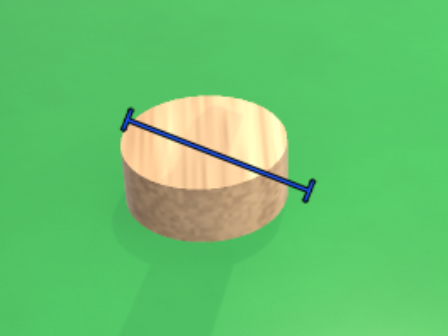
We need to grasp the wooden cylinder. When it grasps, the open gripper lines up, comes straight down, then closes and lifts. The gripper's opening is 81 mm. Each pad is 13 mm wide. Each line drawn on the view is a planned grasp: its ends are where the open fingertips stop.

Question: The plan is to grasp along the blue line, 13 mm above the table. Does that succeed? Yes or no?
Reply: Yes
